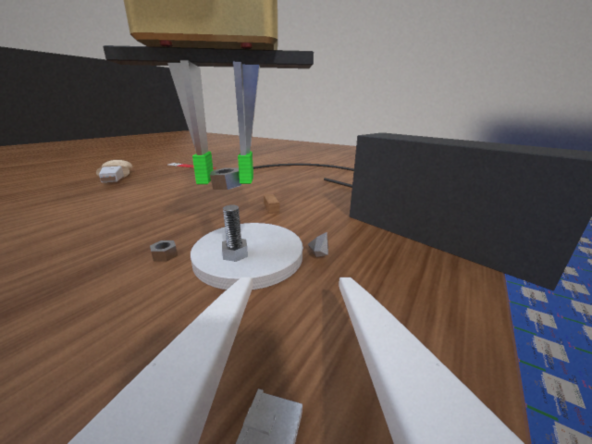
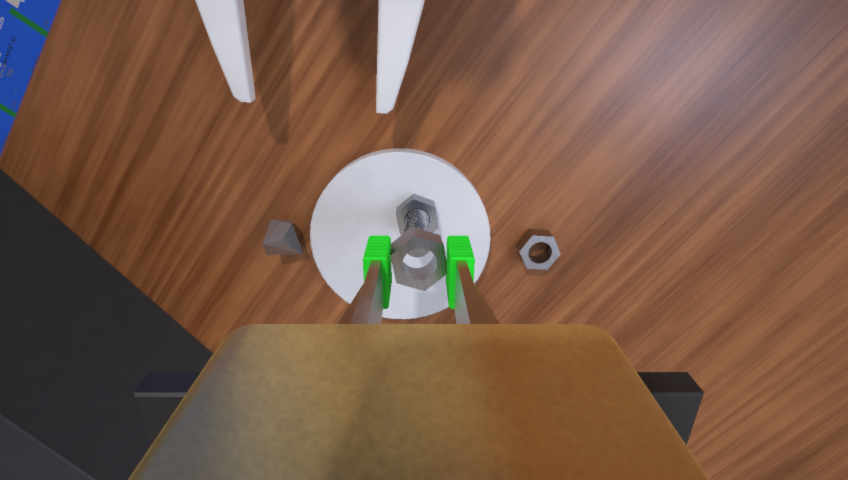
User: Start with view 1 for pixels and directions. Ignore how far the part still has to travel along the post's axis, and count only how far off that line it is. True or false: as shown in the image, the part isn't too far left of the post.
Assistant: False
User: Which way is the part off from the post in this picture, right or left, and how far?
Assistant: Left, 0.7 mm
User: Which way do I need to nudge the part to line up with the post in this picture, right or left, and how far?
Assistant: Right, 0.7 mm
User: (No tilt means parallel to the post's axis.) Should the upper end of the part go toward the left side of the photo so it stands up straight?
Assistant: No
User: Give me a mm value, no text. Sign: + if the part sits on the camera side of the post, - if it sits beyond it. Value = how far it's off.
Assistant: 3.6
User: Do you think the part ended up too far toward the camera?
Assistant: Yes
